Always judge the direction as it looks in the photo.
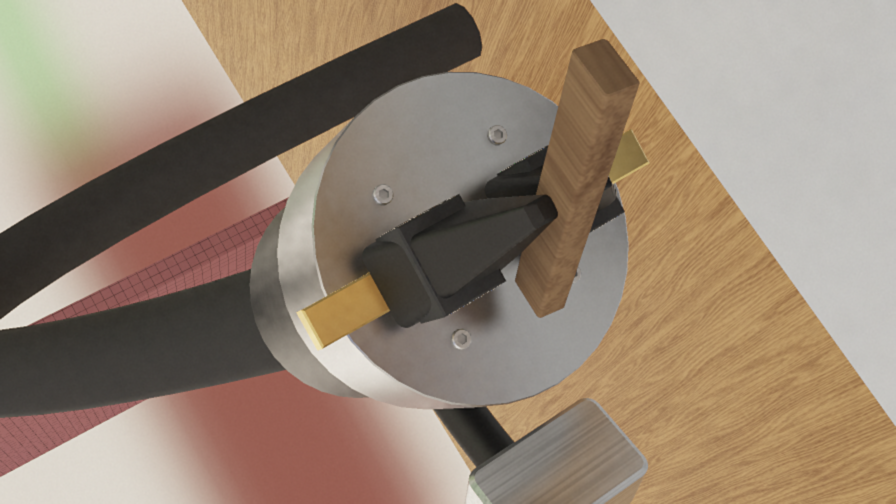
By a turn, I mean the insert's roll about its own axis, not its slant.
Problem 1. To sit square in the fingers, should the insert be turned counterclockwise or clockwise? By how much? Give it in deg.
8° counterclockwise
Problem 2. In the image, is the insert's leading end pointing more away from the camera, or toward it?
Toward
